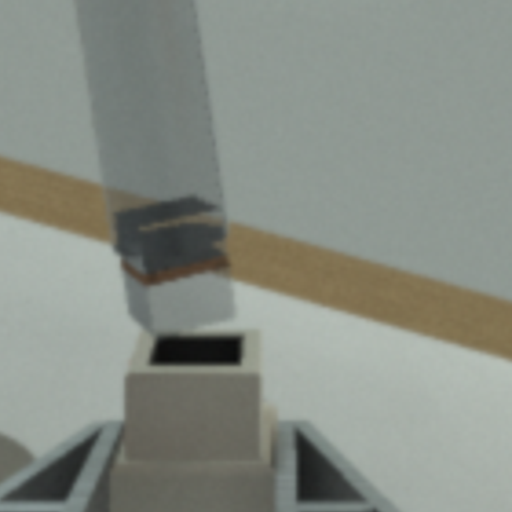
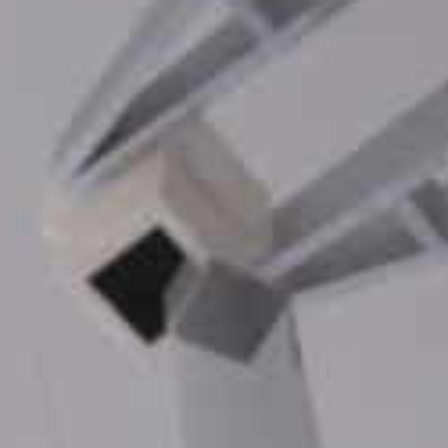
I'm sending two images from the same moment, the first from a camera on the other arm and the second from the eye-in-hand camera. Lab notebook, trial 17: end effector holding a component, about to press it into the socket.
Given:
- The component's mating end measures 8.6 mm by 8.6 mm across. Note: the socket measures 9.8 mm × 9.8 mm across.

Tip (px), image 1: [182, 318]
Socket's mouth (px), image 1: [197, 349]
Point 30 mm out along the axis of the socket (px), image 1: [194, 72]
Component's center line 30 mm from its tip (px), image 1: [138, 23]
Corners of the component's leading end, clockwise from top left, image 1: [132, 318], [206, 299], [234, 318], [156, 339]
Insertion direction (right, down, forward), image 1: [0.00, 1.00, 0.10]
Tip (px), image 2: [224, 276]
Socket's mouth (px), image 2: [153, 286]
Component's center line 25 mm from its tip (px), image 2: [248, 441]
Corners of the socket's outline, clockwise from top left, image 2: [84, 279], [159, 222], [223, 293], [148, 347]
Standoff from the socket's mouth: 6 mm
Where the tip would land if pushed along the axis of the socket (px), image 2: [224, 245]
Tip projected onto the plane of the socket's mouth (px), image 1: [183, 378]
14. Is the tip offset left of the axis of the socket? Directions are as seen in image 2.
No
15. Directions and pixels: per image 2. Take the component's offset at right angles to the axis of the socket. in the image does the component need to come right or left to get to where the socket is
left
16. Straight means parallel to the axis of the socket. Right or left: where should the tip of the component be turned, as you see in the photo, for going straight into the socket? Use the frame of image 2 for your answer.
right
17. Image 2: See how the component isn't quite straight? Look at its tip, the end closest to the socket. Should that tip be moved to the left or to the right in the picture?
Right
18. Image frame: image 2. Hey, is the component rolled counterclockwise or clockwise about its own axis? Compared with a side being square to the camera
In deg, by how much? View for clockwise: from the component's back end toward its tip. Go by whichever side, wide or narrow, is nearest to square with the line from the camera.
Clockwise, 35°
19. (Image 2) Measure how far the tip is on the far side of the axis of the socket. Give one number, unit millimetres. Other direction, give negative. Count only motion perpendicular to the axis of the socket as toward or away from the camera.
-5
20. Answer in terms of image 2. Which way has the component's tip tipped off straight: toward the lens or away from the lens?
Toward the lens, by 6°.
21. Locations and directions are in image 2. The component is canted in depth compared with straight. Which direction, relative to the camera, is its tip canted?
Toward the camera
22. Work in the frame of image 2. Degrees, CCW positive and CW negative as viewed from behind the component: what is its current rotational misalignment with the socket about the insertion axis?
23°
